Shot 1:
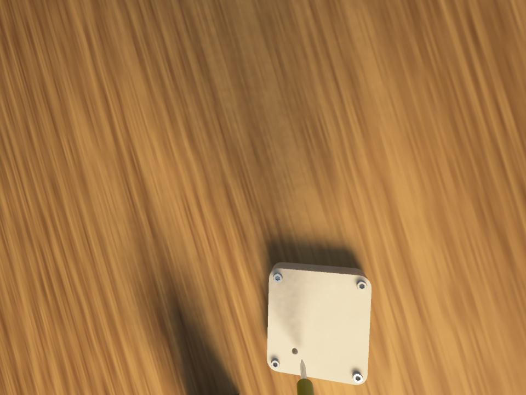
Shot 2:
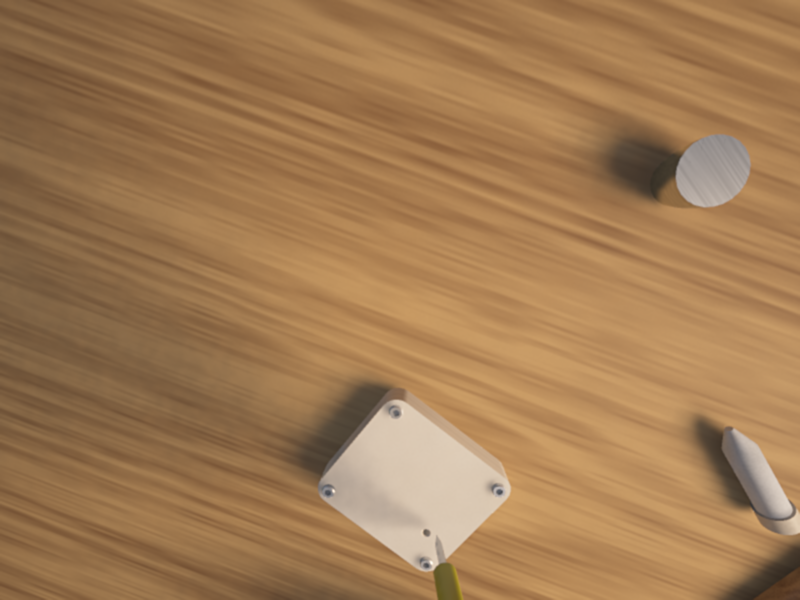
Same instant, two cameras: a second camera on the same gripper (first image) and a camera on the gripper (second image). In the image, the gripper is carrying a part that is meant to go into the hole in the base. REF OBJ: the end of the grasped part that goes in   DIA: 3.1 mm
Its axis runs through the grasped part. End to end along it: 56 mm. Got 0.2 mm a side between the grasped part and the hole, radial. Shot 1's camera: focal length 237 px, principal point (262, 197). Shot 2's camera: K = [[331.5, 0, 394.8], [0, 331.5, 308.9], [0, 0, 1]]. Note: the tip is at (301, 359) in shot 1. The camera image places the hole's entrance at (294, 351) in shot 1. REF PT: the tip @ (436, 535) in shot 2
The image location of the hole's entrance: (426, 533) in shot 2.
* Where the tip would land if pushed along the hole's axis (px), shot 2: (436, 528)
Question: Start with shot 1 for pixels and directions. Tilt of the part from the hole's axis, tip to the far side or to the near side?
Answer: Near side
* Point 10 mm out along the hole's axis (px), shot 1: (293, 363)
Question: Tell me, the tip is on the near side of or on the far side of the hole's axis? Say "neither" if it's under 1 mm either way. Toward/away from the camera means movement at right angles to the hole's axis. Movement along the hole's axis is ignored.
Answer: Far side
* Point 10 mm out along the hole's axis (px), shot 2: (426, 553)
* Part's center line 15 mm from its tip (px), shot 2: (443, 567)
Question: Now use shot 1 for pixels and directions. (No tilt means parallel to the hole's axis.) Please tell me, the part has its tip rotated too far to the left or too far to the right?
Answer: Too far to the left.
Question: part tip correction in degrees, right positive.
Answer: 7
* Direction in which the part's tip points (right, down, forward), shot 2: [-0.05, -0.12, 0.99]
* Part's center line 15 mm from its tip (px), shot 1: (304, 381)
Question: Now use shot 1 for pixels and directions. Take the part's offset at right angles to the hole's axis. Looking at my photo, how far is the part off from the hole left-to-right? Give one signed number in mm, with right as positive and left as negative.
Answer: +5 mm
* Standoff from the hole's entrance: 3 mm
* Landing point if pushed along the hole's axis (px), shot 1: (302, 355)
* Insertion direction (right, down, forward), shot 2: [0.08, -0.17, 0.98]
